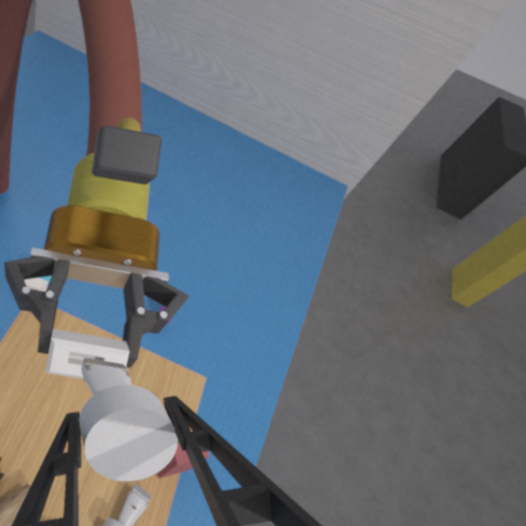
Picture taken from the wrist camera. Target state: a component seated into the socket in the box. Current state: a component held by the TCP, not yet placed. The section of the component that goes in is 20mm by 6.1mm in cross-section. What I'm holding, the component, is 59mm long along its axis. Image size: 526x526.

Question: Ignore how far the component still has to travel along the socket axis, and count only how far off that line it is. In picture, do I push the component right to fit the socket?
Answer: No
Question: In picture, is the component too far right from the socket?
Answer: Yes
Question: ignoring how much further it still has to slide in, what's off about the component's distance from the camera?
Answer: it's too close
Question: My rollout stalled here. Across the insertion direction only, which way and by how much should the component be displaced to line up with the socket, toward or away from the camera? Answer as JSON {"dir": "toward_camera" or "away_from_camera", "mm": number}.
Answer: {"dir": "away_from_camera", "mm": 16.3}
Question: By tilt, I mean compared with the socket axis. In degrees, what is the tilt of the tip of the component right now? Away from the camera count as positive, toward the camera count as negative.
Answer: -6°
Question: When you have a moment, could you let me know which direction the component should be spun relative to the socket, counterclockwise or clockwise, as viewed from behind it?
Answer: Counterclockwise
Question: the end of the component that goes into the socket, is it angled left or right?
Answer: left
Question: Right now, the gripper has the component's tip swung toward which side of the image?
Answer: Left
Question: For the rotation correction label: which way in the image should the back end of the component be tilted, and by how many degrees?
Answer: Left, 6°
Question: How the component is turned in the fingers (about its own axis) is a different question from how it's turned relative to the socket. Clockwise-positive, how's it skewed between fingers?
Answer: +23°
